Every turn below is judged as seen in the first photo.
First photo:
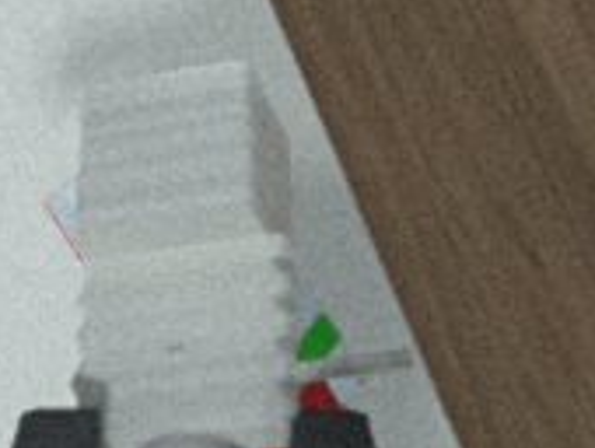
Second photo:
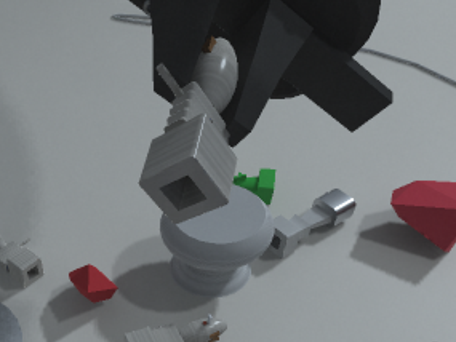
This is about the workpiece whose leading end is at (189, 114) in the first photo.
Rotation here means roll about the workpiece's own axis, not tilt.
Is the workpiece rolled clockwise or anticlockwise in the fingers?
anticlockwise
